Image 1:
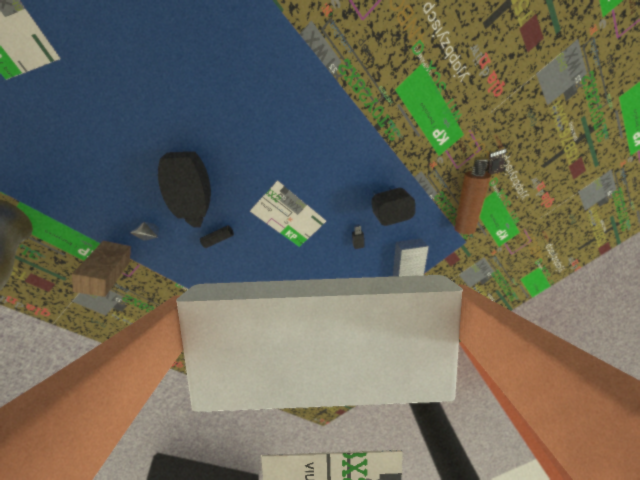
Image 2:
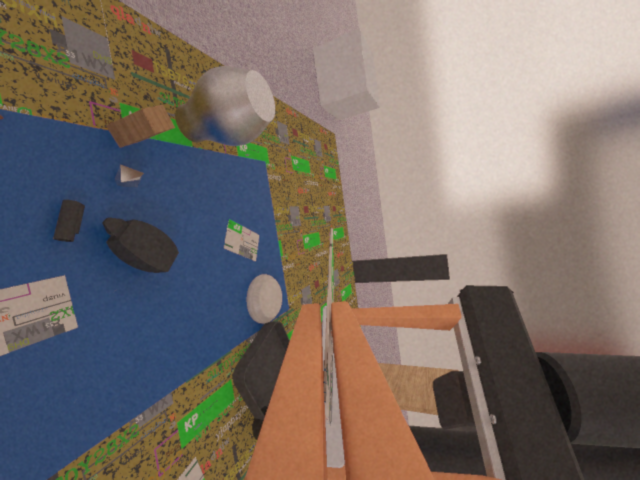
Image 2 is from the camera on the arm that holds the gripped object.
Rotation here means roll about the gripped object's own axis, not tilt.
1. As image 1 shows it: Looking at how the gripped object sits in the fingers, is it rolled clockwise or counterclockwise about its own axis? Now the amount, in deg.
Counterclockwise, 6.4°
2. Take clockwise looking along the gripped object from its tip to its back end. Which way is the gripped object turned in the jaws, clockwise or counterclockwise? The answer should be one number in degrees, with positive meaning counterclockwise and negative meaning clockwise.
6.4
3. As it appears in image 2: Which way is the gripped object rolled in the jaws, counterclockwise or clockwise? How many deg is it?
Clockwise, 6.4°
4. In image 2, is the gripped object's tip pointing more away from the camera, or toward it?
Away
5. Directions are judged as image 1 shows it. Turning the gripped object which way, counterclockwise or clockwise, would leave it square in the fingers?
Clockwise
